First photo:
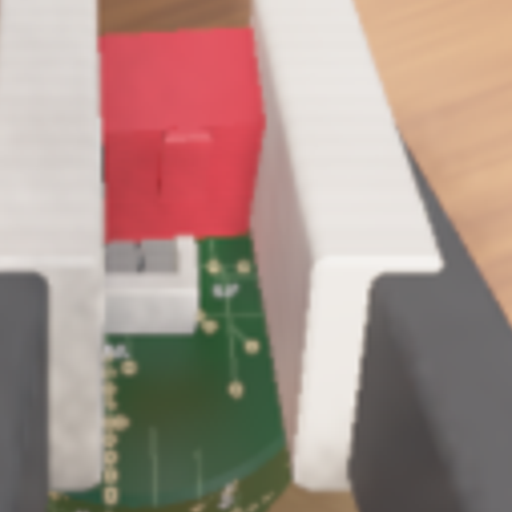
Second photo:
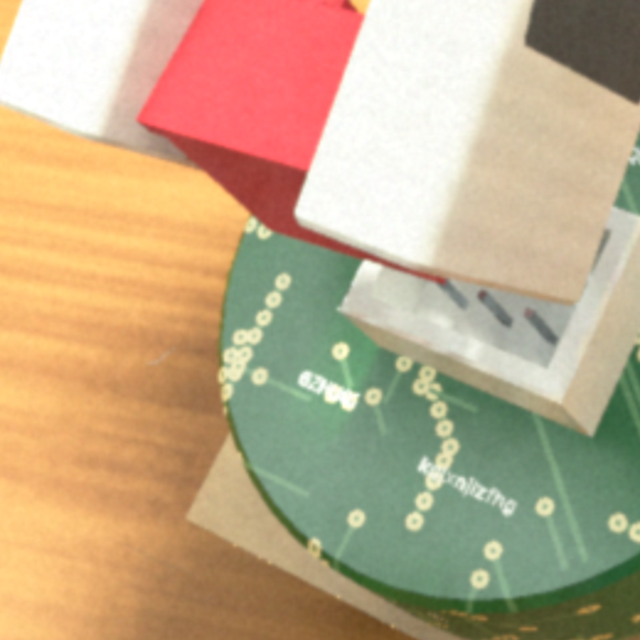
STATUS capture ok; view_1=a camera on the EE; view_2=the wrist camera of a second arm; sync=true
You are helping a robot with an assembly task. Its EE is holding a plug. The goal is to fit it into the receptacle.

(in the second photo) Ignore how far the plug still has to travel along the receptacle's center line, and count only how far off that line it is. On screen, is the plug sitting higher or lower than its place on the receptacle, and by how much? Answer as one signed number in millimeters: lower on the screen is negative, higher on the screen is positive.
+3.7 mm
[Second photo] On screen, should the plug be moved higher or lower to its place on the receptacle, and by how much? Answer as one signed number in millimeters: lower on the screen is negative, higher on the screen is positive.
-3.7 mm
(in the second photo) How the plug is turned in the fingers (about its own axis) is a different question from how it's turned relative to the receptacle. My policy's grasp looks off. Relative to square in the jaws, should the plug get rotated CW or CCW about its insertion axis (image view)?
CW
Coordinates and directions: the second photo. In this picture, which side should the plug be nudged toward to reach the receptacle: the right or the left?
It should be nudged toward the right.
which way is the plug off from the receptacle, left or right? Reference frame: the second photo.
left
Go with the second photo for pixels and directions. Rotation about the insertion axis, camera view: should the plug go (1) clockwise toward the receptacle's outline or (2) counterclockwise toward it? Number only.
1
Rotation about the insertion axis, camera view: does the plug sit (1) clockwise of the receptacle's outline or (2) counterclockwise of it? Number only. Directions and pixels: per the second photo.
2
